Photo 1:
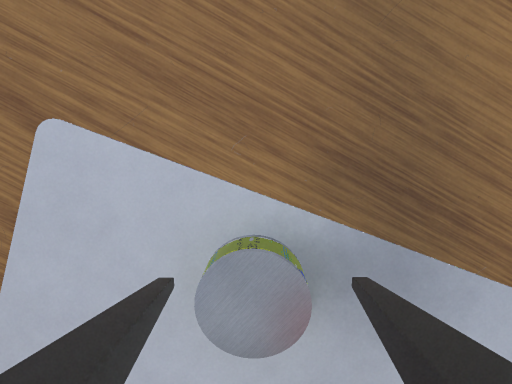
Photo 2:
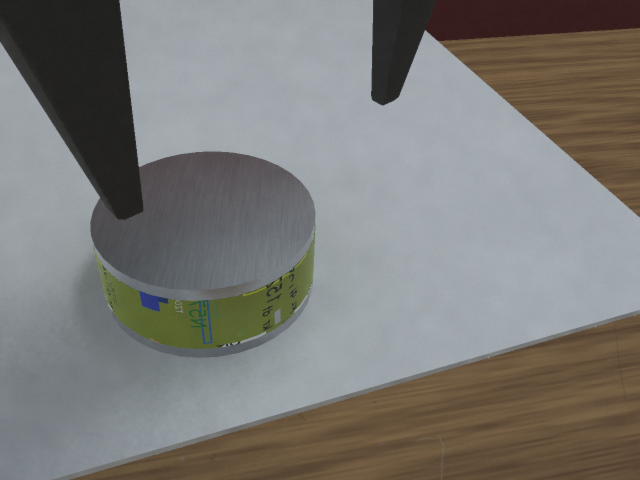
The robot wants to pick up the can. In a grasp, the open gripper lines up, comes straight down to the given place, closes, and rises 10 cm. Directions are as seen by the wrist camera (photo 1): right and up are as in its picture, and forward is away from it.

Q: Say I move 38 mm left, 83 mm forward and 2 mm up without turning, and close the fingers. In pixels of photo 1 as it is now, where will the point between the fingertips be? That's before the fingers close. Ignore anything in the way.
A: (212, 244)

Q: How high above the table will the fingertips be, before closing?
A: 11 mm

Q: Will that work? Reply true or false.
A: false

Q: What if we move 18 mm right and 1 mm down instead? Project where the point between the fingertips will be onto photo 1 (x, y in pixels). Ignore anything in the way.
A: (299, 284)

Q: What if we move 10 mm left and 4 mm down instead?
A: (242, 290)

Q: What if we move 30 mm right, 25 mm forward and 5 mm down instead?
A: (314, 275)

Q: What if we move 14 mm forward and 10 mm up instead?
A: (261, 255)

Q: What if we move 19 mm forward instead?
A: (261, 270)

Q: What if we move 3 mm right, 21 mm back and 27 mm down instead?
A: (271, 367)

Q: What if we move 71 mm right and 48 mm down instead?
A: (411, 383)
